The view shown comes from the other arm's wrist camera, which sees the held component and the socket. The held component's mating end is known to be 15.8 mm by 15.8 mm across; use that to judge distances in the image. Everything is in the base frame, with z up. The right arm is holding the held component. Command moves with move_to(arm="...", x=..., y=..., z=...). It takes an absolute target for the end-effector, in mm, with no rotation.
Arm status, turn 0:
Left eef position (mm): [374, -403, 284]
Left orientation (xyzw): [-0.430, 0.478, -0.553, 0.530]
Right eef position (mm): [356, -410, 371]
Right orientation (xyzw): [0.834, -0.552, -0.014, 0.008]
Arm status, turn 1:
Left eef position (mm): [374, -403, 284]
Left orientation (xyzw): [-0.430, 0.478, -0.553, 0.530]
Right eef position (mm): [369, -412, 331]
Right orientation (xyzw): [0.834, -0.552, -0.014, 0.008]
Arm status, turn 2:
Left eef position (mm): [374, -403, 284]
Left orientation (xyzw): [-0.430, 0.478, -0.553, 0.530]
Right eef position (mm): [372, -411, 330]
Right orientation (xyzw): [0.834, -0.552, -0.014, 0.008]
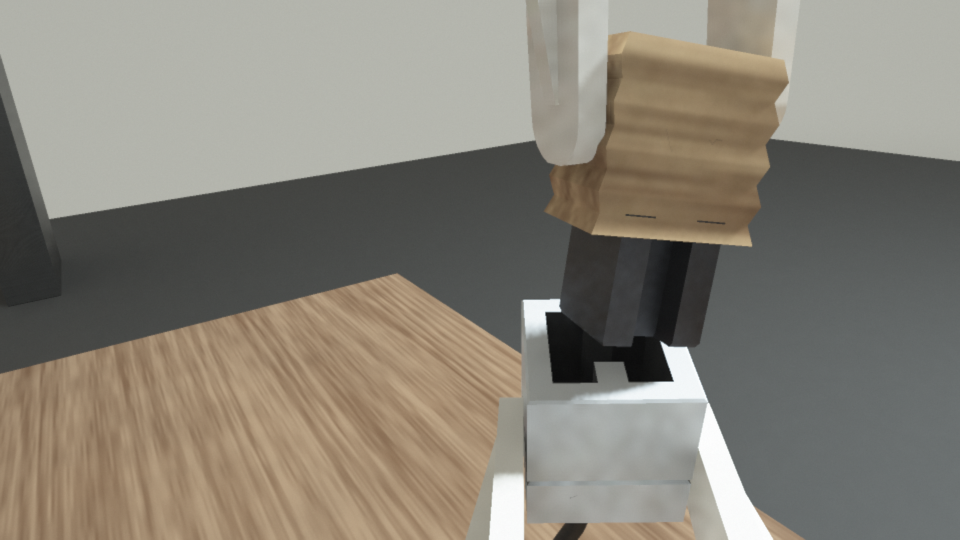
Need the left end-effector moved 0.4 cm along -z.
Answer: move_to(arm="left", x=374, y=-403, z=280)
